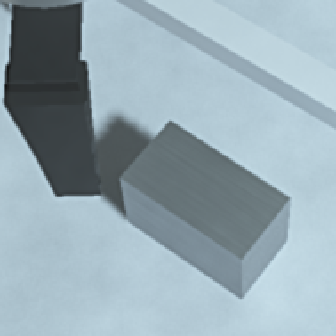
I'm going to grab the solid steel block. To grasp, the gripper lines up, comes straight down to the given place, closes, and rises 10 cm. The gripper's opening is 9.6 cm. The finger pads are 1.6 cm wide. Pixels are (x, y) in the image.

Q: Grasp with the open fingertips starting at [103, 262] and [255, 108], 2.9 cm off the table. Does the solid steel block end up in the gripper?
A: Yes.
